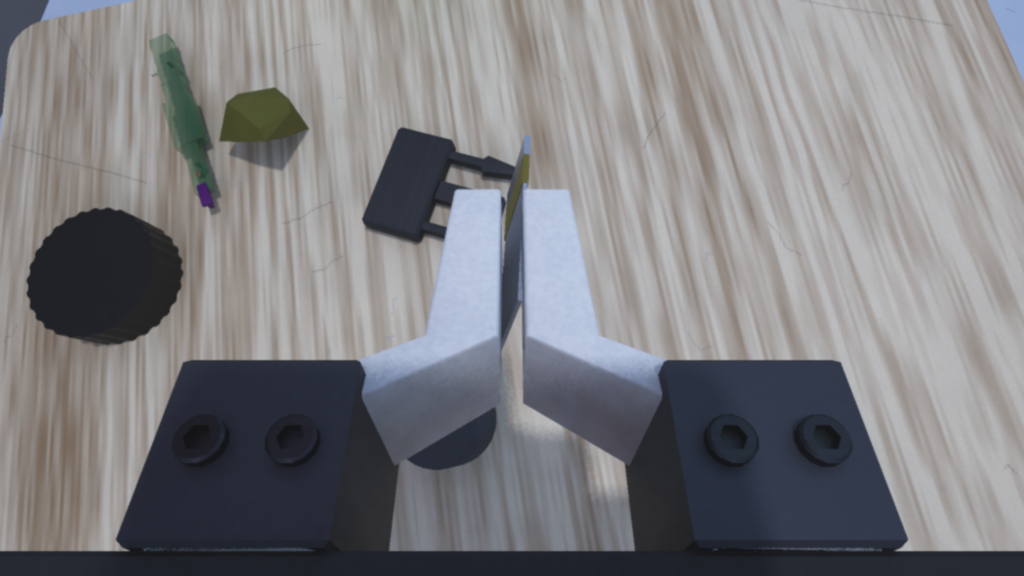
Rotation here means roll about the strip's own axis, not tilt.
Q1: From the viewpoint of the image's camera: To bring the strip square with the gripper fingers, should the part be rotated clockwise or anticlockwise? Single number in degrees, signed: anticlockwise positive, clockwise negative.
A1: 12
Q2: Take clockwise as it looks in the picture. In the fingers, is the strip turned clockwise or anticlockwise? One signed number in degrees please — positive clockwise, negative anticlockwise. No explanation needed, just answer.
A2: 12
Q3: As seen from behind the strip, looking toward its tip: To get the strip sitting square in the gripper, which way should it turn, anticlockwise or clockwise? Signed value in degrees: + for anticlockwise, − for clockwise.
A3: 12
